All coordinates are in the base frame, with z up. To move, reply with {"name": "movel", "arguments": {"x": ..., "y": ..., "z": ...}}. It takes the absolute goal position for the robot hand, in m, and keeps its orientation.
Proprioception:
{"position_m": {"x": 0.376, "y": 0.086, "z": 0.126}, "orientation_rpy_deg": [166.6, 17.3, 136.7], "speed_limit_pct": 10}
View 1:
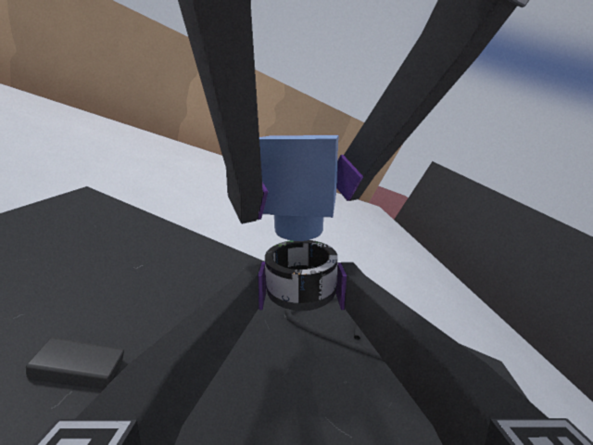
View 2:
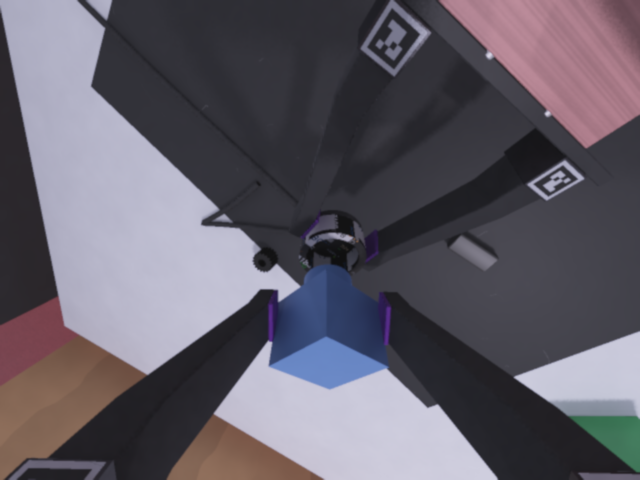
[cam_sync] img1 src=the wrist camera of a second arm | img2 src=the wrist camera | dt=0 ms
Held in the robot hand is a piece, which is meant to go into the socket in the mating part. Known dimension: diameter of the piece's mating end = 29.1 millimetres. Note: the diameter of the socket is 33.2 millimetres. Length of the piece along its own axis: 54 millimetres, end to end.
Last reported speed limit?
10%

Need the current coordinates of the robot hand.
{"x": 0.376, "y": 0.086, "z": 0.126}

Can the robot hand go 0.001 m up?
{"name": "movel", "arguments": {"x": 0.376, "y": 0.086, "z": 0.127}}
